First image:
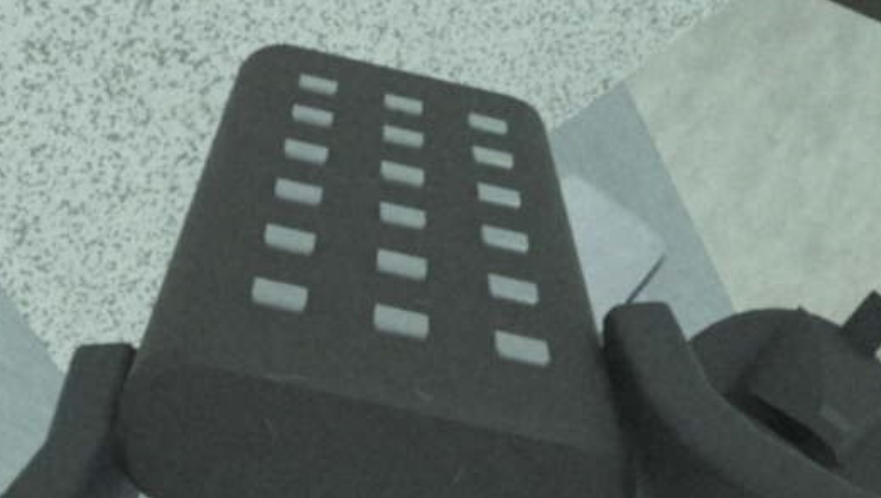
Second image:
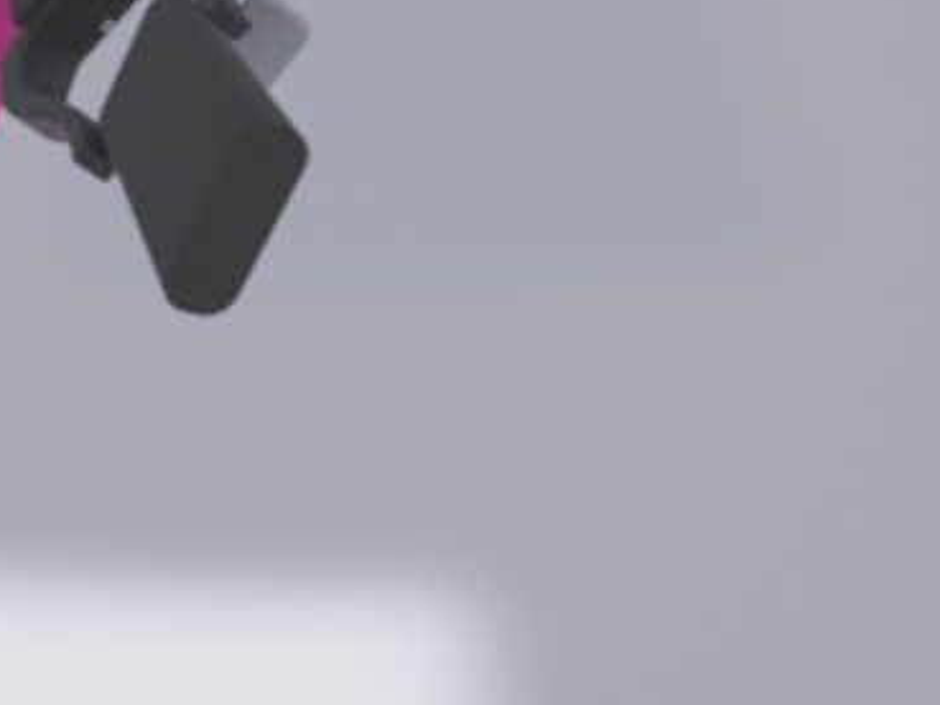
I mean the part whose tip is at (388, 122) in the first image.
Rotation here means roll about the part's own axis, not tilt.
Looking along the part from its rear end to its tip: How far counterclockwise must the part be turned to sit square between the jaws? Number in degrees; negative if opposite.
17

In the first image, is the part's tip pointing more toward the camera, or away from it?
away

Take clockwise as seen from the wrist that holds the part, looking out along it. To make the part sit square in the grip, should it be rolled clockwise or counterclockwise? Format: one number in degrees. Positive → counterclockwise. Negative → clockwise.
17
